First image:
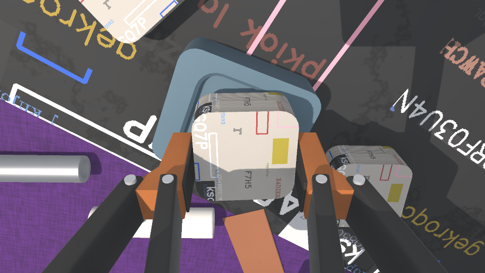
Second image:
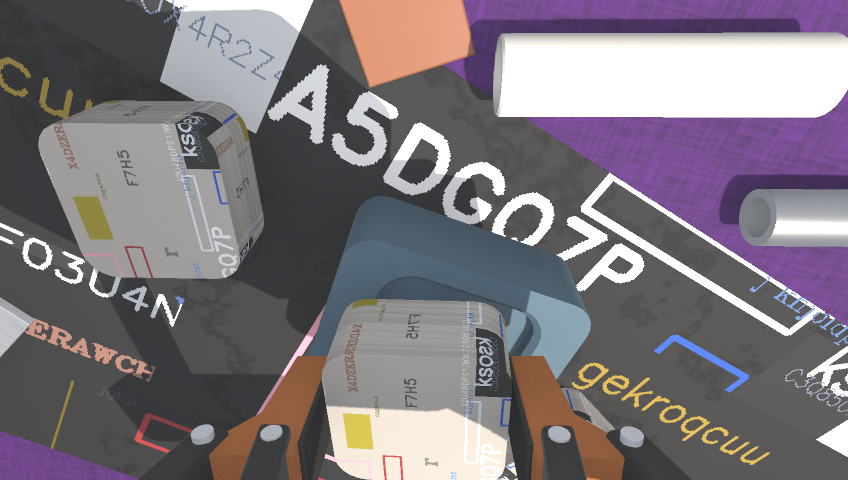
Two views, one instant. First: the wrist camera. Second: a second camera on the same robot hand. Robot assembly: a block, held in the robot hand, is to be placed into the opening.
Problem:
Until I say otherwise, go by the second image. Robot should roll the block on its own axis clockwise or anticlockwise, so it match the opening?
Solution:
clockwise

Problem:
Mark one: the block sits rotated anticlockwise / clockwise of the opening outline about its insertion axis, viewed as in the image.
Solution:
anticlockwise

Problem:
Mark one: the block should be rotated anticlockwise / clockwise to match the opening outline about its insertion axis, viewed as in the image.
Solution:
clockwise

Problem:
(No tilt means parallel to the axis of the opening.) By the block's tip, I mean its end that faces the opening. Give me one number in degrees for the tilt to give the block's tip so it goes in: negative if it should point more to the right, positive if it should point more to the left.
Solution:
+3°

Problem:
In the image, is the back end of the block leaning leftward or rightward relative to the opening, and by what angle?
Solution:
Leftward, 3°

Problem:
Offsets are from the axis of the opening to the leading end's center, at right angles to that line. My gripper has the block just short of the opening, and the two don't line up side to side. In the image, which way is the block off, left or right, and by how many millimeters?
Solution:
Left, 5.3 mm

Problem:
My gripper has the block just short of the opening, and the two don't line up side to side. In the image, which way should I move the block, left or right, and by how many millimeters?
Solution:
Right, 5.3 mm

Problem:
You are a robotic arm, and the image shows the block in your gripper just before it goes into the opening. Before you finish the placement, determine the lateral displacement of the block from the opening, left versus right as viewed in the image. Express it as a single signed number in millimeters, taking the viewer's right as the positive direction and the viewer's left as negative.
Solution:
-5.3 mm

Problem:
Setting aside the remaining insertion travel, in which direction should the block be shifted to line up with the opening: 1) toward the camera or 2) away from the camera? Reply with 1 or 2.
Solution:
2

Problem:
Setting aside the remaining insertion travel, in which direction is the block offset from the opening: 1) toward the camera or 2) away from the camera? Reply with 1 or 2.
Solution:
1

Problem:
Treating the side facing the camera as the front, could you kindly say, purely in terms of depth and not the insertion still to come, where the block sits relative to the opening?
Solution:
In front of it
